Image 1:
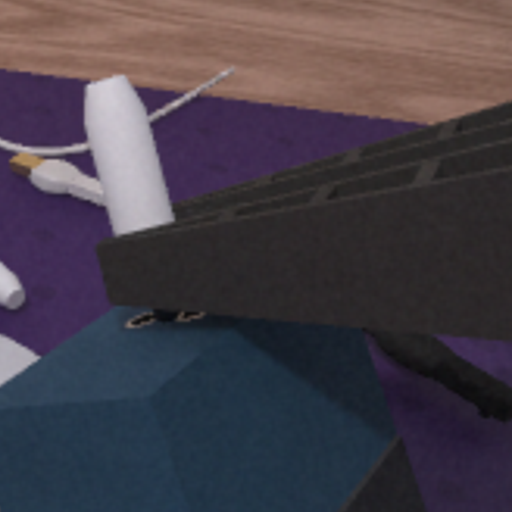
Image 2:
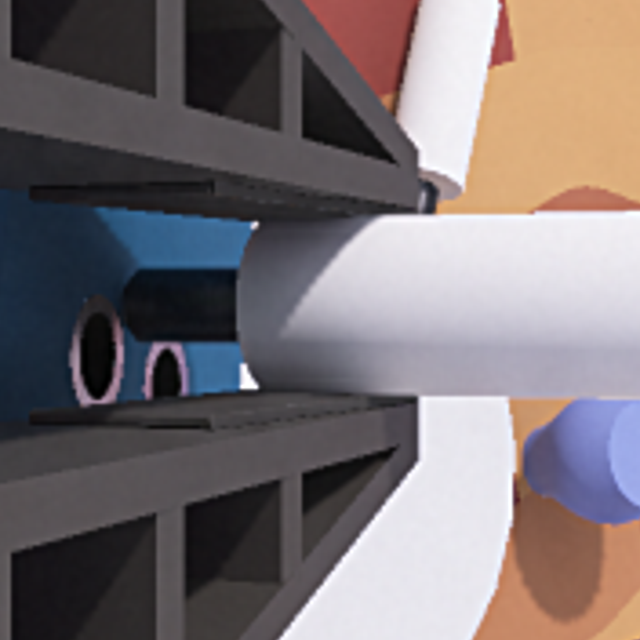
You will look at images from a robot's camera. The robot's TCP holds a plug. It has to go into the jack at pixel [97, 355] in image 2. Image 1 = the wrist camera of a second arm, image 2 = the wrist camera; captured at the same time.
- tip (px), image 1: (168, 318)
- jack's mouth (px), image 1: (196, 312)
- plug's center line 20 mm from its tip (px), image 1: (143, 223)
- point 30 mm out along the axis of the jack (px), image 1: (147, 171)
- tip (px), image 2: (133, 305)
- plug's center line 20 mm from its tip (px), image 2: (392, 305)
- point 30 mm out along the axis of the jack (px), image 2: (518, 361)
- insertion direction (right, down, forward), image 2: [-0.95, 0.00, 0.30]
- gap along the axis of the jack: 1 mm
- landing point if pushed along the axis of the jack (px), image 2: (123, 305)
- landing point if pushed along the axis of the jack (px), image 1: (170, 322)
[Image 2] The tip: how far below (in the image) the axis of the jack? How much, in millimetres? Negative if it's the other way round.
-4
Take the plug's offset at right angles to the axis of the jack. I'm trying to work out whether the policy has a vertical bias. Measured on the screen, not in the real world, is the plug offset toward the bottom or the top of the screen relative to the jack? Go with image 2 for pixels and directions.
Top
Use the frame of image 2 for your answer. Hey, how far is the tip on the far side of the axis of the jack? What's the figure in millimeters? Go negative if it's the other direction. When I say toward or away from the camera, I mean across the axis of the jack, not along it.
4
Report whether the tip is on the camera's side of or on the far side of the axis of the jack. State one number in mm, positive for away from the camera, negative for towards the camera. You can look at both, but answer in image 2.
4
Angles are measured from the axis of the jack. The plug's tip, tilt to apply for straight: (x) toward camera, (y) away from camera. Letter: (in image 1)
x
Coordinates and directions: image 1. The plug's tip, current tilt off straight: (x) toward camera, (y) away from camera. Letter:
y
